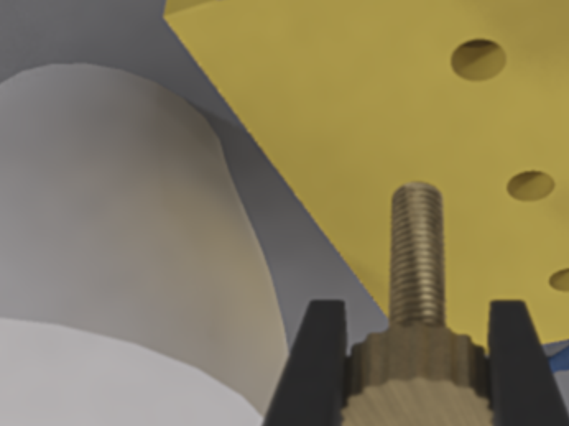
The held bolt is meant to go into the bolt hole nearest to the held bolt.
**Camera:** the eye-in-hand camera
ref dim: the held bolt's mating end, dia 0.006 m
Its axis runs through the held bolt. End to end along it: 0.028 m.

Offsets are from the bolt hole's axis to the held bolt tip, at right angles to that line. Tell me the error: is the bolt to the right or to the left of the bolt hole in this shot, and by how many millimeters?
To the left, 8 millimeters
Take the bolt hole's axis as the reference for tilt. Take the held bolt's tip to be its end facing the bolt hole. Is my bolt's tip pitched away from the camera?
Yes.
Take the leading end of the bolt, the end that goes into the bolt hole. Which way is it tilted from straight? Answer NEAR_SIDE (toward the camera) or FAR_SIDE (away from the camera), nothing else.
FAR_SIDE
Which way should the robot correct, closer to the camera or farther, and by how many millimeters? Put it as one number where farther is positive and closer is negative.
+1 mm
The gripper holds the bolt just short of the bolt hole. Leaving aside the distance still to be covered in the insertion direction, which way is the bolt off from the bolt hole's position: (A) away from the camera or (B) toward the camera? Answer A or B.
B
